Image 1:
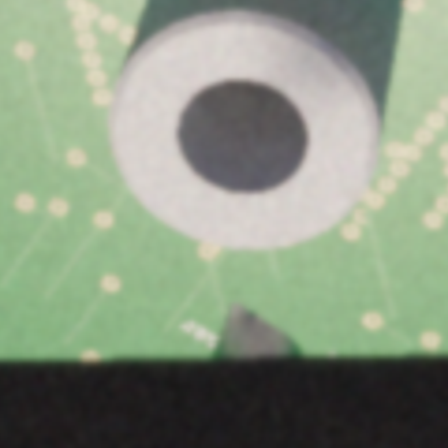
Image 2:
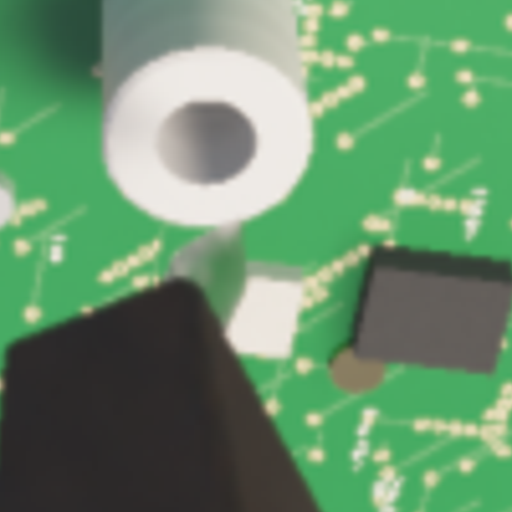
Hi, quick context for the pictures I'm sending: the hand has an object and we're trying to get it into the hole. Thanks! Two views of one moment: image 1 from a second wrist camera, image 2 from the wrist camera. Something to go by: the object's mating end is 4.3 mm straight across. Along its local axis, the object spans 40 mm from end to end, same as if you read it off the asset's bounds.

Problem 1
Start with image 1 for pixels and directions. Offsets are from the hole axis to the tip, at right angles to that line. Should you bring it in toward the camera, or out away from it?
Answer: In toward the camera

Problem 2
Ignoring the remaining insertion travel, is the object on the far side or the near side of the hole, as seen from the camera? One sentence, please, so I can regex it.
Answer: It is on the far side.

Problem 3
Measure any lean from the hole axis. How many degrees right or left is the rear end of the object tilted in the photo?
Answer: 13° right.

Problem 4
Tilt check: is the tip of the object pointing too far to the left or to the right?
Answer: left

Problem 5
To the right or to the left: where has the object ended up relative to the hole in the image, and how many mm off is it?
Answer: To the right, 1.6 mm

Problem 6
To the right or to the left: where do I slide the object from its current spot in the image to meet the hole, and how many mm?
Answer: To the left, 1.6 mm

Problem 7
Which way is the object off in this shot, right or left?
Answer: It's off to the right.

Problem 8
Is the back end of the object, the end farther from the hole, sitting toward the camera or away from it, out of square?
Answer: Toward the camera

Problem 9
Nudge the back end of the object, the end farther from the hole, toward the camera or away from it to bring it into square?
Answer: Away from it
